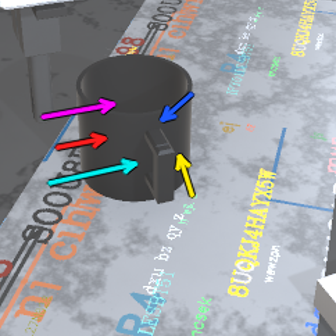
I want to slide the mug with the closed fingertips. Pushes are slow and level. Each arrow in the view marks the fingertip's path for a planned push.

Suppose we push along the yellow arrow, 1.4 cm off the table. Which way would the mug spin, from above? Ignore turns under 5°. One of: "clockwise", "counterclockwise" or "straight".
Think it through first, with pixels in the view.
The push goes from [192, 195] to [179, 156].
In the view, it goes mostly up.
The center of mass is at [137, 137]. Projected to the push's height, it's at [137, 156].
The push's line passes right of the center of mass.
Pushing up, right of the center of mass, turns it counterclockwise.
Answer: counterclockwise
